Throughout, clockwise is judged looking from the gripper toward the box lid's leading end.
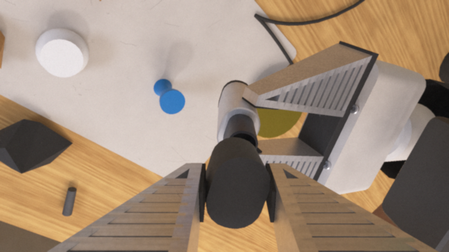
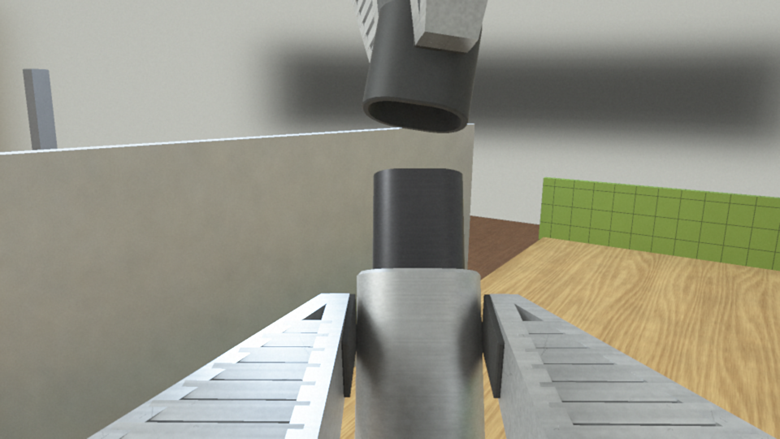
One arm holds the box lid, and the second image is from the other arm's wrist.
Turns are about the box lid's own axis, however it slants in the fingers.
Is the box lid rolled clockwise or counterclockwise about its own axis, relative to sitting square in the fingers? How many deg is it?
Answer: clockwise, 17°
